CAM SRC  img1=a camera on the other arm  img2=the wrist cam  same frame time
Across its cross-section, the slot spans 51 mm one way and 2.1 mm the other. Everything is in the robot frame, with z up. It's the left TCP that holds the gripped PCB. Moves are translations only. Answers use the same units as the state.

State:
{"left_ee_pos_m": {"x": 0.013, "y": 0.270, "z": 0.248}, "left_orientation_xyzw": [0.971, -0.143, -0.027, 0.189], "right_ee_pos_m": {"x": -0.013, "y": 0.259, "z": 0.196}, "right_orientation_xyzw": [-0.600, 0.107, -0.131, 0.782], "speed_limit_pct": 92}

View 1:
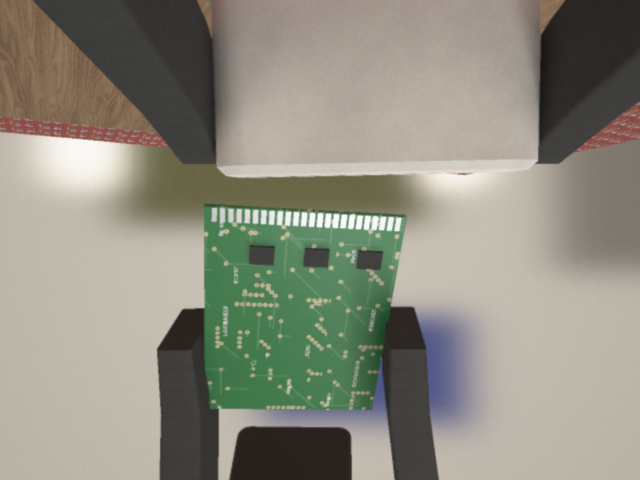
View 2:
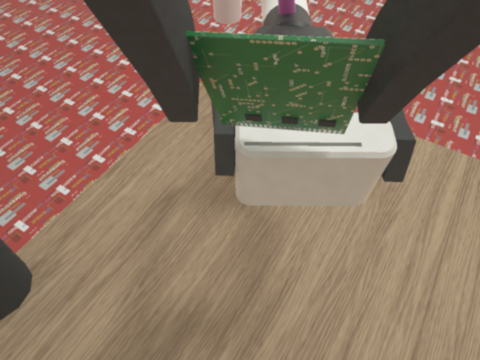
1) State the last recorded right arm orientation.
[-0.600, 0.107, -0.131, 0.782]
